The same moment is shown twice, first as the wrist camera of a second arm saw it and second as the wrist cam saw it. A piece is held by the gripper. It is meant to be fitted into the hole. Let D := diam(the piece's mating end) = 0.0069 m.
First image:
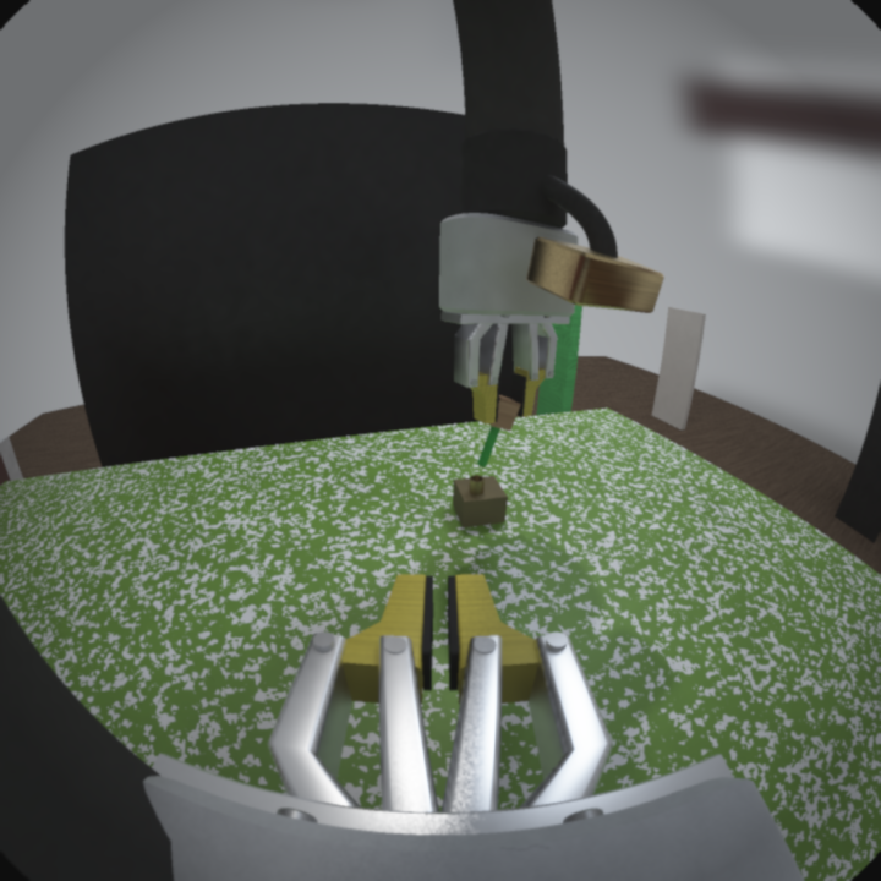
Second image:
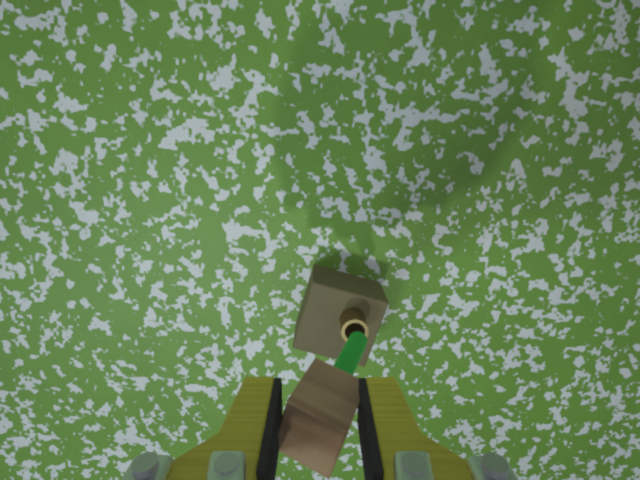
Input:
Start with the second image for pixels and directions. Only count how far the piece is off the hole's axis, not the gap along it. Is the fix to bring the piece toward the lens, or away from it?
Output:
Away from the lens, 4.2 mm.

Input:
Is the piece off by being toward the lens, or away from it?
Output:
Toward the lens, 4.2 mm.

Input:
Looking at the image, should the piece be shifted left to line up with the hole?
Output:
Yes

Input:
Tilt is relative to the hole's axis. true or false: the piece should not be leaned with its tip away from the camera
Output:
true

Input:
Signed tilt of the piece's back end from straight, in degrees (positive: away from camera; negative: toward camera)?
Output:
-5°

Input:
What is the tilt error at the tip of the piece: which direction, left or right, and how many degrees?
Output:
Right, 19°

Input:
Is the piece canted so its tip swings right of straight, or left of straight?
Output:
Right

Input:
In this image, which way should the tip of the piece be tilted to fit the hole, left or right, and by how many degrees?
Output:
Left, 19 degrees
